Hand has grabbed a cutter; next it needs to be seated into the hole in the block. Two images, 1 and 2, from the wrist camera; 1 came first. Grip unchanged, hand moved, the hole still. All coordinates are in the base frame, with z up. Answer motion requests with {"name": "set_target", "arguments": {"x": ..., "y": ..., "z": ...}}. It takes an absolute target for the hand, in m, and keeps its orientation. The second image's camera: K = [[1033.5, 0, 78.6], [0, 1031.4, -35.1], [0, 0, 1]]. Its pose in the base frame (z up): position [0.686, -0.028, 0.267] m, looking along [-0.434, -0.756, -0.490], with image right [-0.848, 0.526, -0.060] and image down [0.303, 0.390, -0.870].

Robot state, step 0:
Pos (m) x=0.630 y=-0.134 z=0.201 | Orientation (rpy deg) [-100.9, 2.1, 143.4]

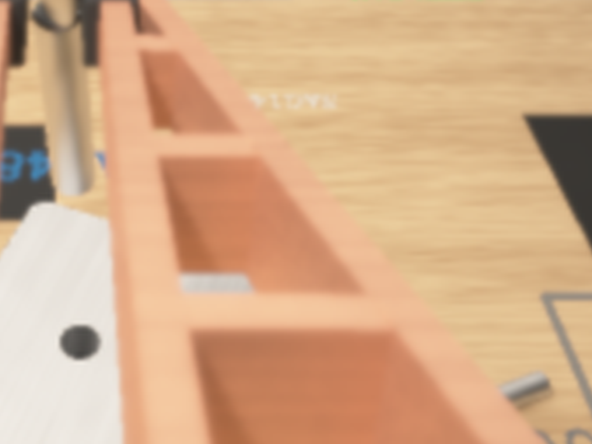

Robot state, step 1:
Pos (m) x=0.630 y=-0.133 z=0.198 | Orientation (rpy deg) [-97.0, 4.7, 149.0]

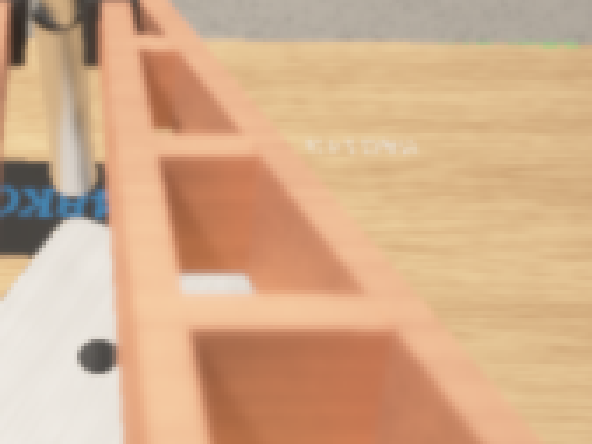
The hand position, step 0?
x=0.630 y=-0.134 z=0.201

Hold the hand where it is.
{"name": "set_target", "arguments": {"x": 0.630, "y": -0.133, "z": 0.198}}

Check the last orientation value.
[-97.0, 4.7, 149.0]
